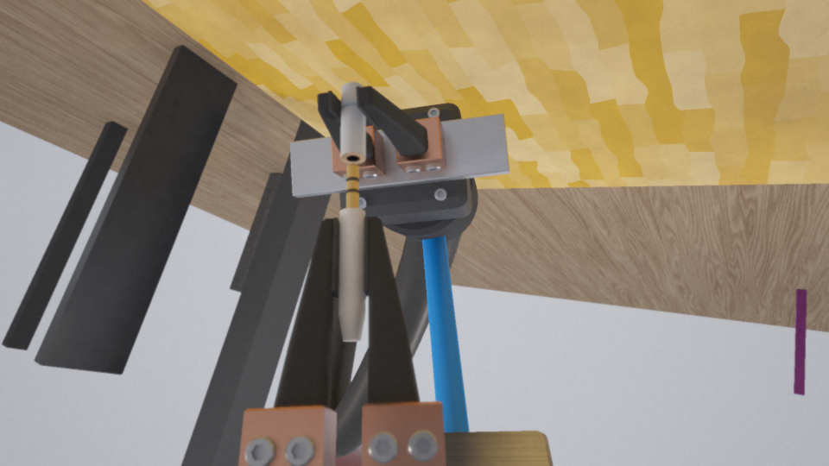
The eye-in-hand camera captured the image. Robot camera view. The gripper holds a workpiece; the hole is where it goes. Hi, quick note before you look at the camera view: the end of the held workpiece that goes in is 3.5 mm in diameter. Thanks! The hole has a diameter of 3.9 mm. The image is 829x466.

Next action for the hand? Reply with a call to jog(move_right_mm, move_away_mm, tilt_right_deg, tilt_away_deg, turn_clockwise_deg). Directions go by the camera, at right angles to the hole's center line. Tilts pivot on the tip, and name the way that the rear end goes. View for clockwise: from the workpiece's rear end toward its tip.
jog(0.1, 0.1, 0, 0, 0)
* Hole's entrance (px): (353, 158)
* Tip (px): (352, 165)
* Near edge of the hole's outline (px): (353, 155)
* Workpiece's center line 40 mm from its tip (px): (352, 308)
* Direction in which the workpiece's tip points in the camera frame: [-0.04, -0.95, 0.32]
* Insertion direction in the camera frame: [-0.04, -0.95, 0.32]
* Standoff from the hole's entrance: 2.4 mm
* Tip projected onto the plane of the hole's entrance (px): (352, 158)
